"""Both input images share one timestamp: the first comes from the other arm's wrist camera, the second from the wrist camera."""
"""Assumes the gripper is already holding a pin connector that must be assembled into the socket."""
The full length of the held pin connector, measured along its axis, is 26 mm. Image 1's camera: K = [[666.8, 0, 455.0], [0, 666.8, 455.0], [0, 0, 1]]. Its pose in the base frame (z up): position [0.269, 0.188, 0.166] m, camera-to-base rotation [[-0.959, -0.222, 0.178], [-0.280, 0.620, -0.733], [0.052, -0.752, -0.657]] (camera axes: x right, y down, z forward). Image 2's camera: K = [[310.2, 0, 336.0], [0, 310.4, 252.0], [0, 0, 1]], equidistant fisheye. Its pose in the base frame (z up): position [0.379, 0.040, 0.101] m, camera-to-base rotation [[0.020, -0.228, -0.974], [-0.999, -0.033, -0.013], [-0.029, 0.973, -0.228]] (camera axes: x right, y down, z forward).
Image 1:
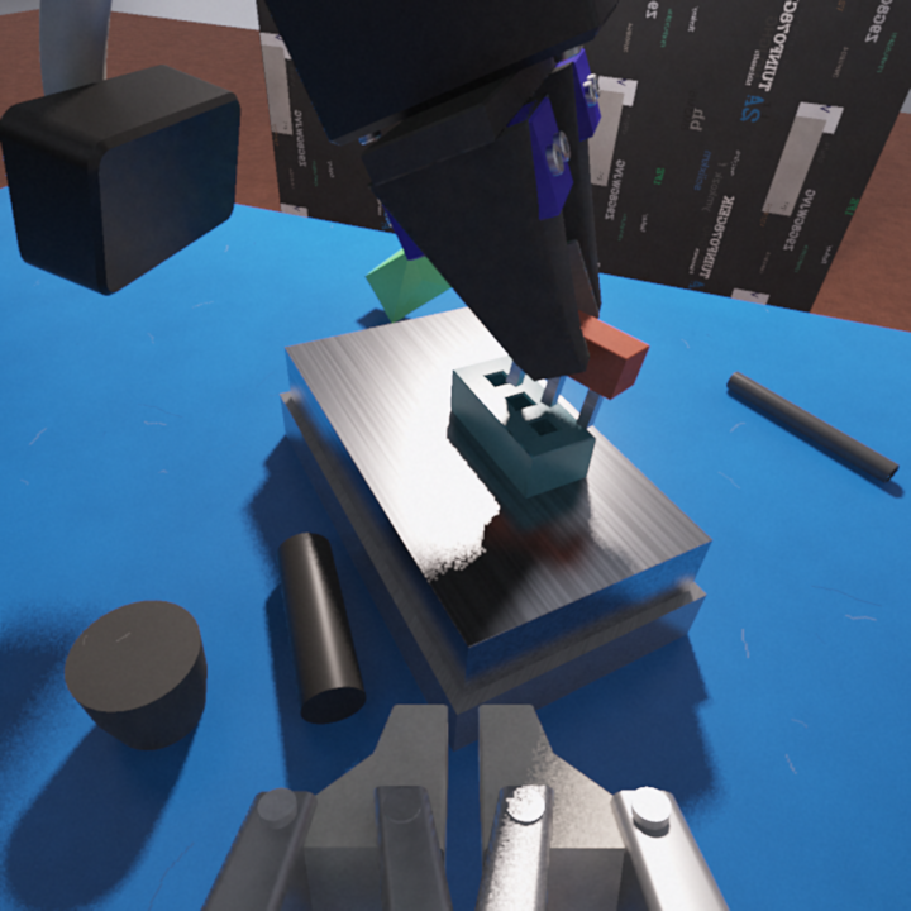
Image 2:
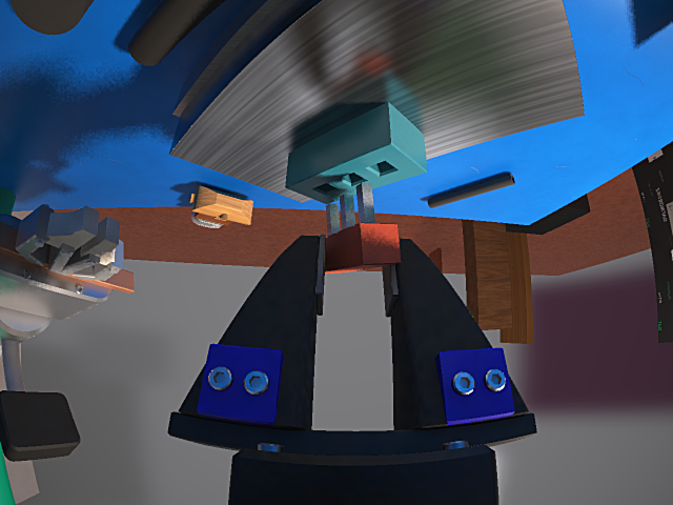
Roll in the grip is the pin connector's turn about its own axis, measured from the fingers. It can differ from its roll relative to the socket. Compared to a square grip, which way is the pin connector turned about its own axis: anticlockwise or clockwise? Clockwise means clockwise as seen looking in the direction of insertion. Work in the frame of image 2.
clockwise
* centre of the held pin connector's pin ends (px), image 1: (548, 403)
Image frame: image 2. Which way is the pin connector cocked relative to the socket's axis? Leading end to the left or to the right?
left
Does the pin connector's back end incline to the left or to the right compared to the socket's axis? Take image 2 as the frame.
right
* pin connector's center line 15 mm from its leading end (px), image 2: (349, 238)
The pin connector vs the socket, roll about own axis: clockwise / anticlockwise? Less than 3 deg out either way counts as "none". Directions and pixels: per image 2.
anticlockwise
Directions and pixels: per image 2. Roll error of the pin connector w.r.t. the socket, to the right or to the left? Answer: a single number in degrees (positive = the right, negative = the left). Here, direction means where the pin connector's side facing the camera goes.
-21
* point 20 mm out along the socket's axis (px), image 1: (529, 339)
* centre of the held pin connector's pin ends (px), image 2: (346, 195)
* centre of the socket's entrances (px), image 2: (352, 179)
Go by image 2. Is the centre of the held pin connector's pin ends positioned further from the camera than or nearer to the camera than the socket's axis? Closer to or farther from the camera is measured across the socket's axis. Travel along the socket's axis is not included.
further
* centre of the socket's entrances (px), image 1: (520, 400)
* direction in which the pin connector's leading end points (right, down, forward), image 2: [-0.07, -0.99, 0.11]
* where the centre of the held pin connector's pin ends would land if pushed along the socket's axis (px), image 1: (547, 409)
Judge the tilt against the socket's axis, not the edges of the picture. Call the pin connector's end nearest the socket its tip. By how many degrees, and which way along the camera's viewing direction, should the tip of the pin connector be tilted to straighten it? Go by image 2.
7° away from the camera
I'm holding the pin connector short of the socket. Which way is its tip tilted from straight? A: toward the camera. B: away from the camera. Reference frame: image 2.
A
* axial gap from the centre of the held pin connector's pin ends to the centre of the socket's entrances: 2 mm
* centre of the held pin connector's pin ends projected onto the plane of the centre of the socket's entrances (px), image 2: (346, 189)
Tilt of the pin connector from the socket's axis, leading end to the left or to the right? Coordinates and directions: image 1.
left
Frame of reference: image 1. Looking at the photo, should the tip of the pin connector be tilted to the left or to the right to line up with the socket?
To the right.
